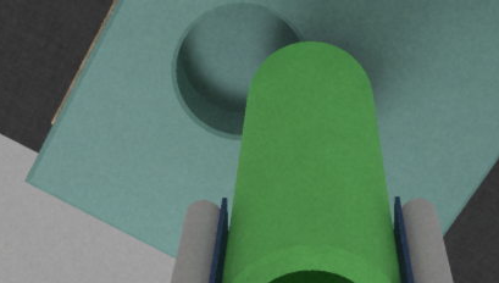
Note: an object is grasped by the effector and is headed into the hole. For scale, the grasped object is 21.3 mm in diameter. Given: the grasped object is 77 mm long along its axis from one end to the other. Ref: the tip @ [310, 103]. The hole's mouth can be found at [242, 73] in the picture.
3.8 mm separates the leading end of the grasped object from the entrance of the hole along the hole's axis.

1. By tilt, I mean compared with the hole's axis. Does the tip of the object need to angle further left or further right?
Further left
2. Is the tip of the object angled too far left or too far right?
Too far right
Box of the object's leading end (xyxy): [247, 42, 372, 161]
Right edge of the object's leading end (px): [373, 102]
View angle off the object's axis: 19.3°
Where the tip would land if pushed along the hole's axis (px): [309, 96]
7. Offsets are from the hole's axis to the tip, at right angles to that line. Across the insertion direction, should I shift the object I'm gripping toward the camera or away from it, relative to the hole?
I should shift it toward the camera.
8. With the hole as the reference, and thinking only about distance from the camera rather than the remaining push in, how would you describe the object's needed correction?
Closer to the camera
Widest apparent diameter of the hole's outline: 133 px
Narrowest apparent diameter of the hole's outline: 128 px
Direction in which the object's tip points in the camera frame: [0.02, -0.48, 0.88]
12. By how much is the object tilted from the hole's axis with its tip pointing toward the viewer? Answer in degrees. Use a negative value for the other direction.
1.3
